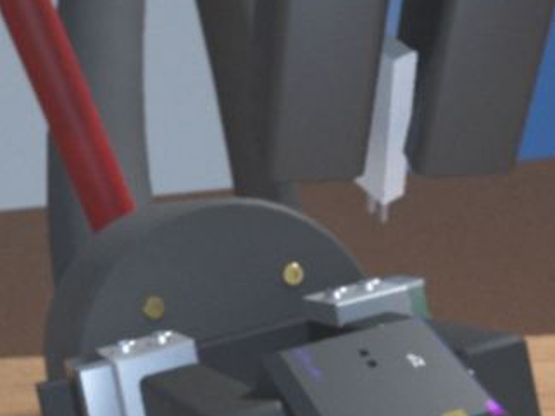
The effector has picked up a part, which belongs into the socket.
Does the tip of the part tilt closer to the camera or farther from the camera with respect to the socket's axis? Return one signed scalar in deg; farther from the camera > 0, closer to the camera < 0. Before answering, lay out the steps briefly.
If it were straight, the part would be seen about 54° from end-on
It's seen about 42° from end-on
Its rear end leans 54 - 42 = 12° closer to the camera, so its tip points farther from the camera
Answer: +12
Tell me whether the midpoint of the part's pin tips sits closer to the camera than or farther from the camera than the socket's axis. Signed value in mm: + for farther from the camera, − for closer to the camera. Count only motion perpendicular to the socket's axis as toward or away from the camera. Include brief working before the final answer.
Tip at (376, 215), socket at (367, 358)
Gap along the axis ≈ 26.2 mm
Pushed straight in, it lands at (356, 343)
Its miss has a component of 11.8 px farther from the camera
Scale that way ≈ 4.27 px/mm
Offset = 11.8 / 4.27 = 2.8 mm
Answer: +2.8
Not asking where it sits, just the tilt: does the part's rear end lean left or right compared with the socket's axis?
left
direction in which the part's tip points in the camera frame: [0.15, 0.69, 0.71]
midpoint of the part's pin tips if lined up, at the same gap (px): (389, 228)
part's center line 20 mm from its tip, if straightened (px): (395, 96)
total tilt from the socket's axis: 13 degrees
